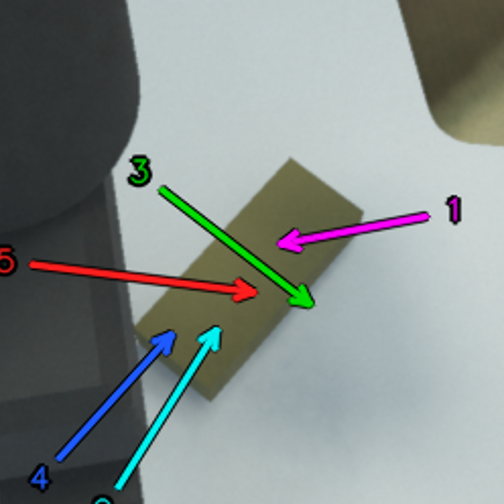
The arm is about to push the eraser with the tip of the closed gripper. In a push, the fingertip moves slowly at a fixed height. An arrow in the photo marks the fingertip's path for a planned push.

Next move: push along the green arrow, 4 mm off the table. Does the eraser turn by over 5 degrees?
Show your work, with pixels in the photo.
The push goes from (162, 190) to (309, 304).
In the photo, it goes mostly right.
The center of mass is at (251, 277).
The push's line passes above the center of mass.
Pushing right, above the center of mass, turns it clockwise.
Answer: Yes
